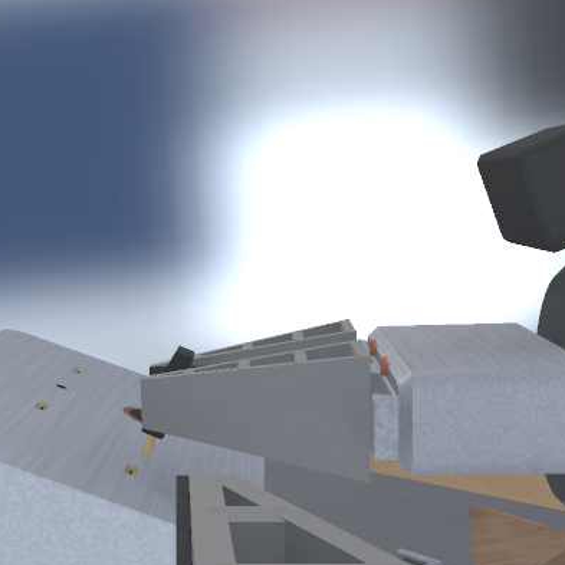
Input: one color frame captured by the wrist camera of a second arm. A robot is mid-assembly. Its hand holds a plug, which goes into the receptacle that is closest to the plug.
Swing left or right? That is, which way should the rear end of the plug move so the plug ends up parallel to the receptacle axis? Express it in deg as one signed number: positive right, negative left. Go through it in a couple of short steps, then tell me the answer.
Leading end at (145, 452)
30 mm back along its center line: (183, 355)
If it were straight, that would be at (179, 354)
The difference has a component of 4.2 px right
At about 3.58 px/mm, that's 4.2 / 3.58 = 1.2 mm
Its rear end leans asin(1.2 / 30) = 2° that way, so its leading end points left
Final answer: -2
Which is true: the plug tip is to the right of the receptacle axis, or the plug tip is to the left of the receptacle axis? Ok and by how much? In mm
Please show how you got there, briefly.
Leading end at (145, 452), receptacle at (131, 470)
Gap along the axis ≈ 6.4 mm
Pushed straight in, it lands at (138, 472)
Its miss has a component of 7.9 px right
Scale that way ≈ 3.49 px/mm
Offset = 7.9 / 3.49 = 2.3 mm
Final answer: 2.3 mm right
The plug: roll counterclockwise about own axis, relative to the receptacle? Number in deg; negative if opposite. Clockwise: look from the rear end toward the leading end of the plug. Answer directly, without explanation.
-1
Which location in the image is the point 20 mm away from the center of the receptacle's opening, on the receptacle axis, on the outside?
(153, 405)
